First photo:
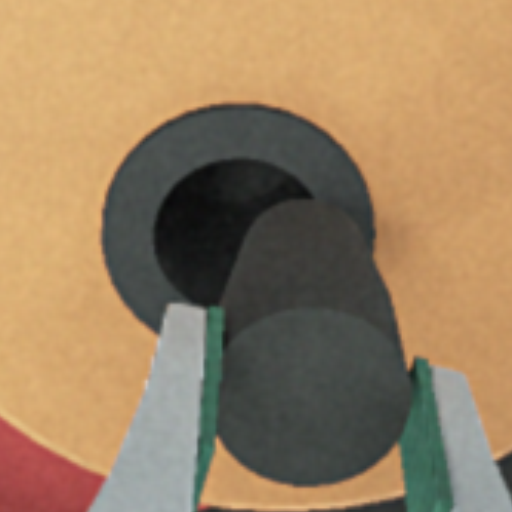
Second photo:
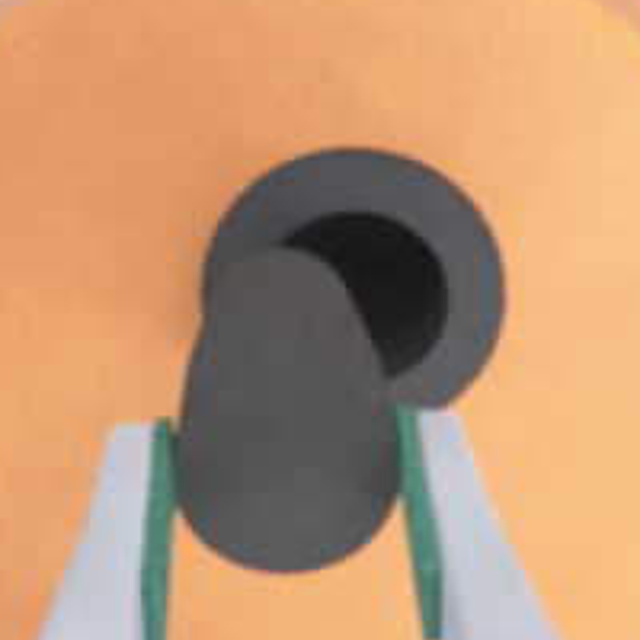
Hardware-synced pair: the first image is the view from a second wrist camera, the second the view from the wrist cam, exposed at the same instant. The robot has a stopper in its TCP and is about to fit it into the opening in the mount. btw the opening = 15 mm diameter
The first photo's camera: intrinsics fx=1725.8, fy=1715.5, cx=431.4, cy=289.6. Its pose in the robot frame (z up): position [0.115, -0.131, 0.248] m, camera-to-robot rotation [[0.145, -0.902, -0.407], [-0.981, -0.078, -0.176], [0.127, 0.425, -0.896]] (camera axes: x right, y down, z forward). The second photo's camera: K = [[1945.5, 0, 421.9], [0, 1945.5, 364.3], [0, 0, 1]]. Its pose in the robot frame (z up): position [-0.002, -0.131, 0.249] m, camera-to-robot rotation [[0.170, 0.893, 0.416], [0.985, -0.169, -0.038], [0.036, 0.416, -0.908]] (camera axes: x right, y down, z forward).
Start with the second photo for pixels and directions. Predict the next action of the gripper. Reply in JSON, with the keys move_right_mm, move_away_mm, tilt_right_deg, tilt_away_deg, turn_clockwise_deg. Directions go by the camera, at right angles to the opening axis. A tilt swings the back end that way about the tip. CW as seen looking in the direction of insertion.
{"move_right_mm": 5.7, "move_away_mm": -0.7, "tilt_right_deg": -3, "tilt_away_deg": 0, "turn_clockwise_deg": 0}
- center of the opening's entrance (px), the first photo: (239, 237)
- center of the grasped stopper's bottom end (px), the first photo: (304, 255)
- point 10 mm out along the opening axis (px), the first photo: (242, 286)
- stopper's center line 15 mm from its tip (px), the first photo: (307, 329)
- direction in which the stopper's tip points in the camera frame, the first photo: [-0.08, -0.41, 0.91]
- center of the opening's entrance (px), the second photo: (353, 300)
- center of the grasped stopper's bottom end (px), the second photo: (280, 313)
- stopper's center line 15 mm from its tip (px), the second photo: (283, 396)
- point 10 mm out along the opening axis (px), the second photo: (354, 353)
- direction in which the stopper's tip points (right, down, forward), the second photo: [-0.08, -0.41, 0.91]
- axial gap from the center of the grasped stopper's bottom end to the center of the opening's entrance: 1.4 mm
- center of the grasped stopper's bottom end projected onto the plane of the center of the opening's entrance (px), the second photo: (280, 306)
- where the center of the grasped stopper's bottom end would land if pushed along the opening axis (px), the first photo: (303, 249)
